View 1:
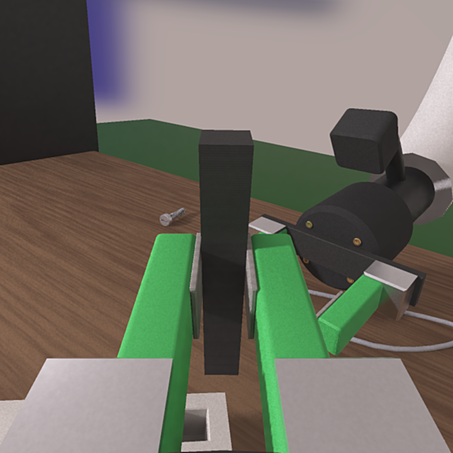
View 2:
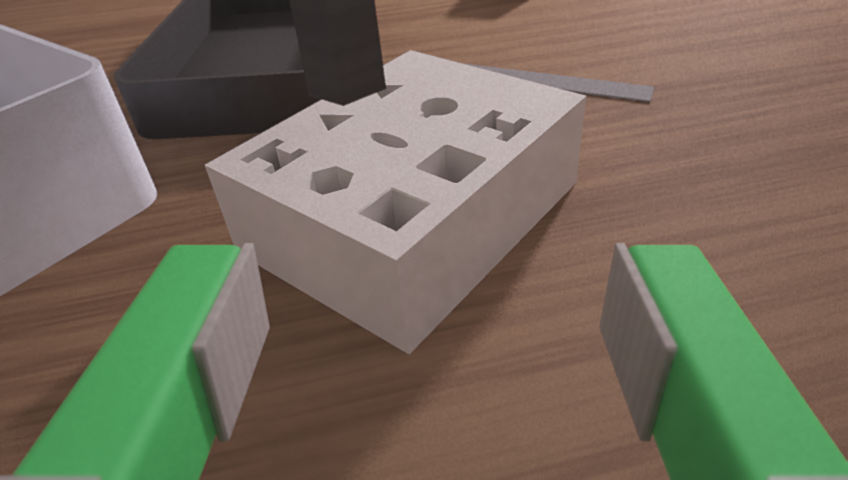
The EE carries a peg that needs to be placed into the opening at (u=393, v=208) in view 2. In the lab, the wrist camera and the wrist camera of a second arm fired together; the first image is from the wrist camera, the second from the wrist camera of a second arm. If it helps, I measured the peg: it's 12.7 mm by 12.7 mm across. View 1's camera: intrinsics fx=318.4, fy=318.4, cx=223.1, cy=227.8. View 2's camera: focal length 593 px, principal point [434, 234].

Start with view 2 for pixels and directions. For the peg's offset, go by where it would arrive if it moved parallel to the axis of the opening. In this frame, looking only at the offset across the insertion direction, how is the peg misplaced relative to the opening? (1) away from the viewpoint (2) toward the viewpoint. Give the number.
2

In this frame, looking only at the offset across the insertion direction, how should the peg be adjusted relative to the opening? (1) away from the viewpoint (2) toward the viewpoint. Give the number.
1

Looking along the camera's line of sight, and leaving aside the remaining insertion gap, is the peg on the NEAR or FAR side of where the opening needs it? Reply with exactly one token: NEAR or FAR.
NEAR

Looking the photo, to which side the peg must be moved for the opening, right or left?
Right

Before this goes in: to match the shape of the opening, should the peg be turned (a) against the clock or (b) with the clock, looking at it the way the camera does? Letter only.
a

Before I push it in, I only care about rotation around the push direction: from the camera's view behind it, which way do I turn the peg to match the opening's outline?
Counterclockwise

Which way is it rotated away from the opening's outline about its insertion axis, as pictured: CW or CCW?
CW

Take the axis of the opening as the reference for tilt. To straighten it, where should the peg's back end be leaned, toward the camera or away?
It should be leaned toward the camera.

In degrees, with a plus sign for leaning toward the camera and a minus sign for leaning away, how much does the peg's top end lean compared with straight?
-7°

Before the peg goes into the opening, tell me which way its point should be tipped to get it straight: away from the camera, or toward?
Away
